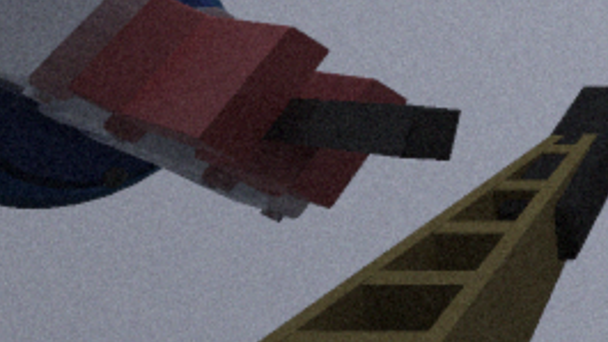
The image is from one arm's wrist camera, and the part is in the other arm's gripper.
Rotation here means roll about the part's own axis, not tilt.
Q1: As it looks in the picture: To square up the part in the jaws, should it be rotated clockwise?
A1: yes
